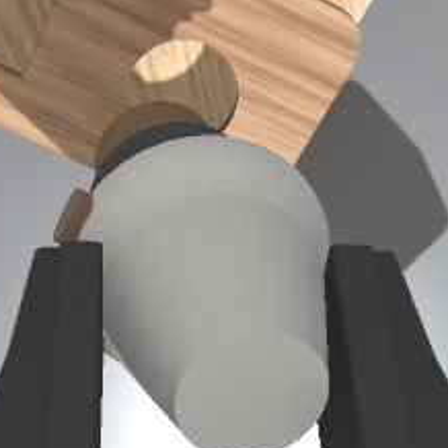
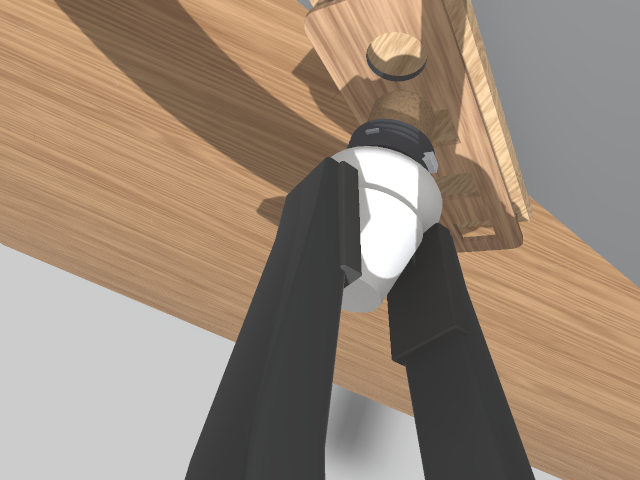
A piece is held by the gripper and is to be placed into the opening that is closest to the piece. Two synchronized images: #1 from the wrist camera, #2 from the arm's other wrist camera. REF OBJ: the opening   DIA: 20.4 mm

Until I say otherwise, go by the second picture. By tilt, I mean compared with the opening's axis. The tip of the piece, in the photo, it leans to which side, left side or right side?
right
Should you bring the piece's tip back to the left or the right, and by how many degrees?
The left, 6°
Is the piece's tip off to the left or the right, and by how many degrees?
The right, 6°
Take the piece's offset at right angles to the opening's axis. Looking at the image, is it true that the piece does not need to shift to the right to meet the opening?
Yes
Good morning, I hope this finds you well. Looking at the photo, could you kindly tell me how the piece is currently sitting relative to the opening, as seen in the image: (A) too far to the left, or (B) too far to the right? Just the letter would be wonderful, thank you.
B
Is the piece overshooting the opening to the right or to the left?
right
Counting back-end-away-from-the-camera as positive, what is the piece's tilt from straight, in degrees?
-6 degrees
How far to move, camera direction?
1.4 mm toward the camera.
